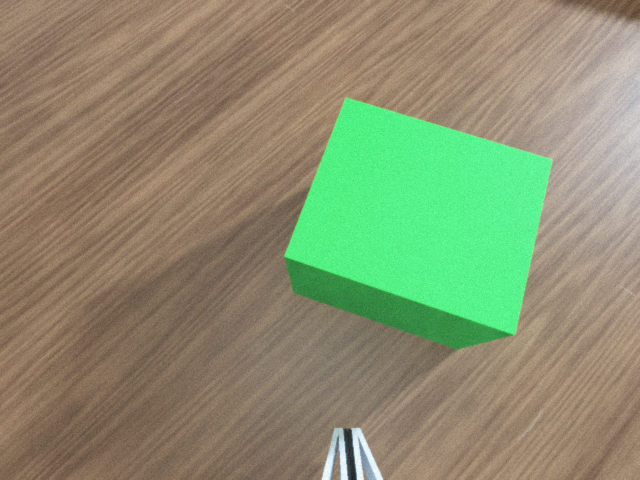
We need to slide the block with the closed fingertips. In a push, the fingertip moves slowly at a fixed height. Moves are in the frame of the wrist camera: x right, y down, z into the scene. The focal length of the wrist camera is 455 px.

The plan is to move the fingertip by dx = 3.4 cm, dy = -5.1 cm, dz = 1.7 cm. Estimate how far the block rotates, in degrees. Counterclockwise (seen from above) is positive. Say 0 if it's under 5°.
27
